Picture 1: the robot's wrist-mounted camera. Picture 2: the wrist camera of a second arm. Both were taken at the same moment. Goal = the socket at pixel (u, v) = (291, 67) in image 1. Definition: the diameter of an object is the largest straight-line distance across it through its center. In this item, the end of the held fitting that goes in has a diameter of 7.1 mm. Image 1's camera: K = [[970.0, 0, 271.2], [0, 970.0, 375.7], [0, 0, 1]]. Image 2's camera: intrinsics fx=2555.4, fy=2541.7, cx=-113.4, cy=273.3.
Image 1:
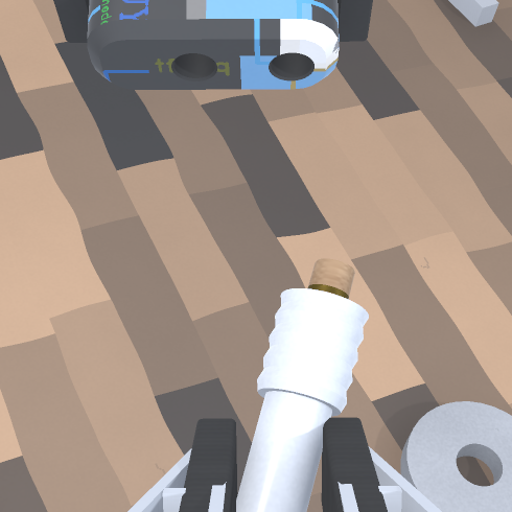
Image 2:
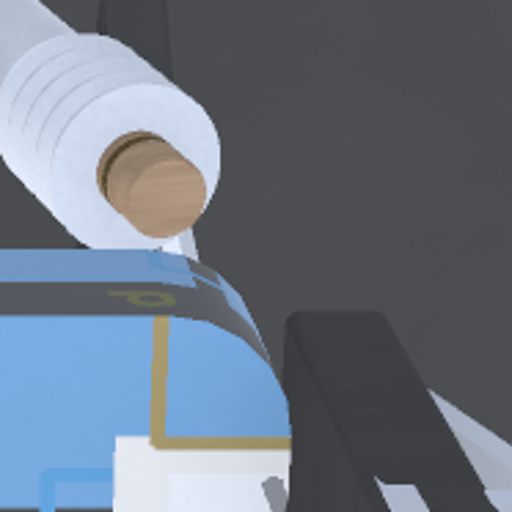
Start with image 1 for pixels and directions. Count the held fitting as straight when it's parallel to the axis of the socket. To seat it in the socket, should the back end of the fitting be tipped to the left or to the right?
right
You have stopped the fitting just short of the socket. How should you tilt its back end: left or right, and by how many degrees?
Right, 15.6°
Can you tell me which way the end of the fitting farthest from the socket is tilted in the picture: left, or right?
Left
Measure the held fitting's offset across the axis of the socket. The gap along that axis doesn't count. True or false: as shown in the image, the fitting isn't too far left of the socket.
True
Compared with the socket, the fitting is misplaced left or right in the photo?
Right
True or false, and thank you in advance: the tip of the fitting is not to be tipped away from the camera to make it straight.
False
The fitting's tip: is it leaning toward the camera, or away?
toward
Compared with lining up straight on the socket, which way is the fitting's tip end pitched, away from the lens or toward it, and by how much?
Toward the lens, 3.5°
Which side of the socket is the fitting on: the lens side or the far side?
the far side
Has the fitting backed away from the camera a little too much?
Yes
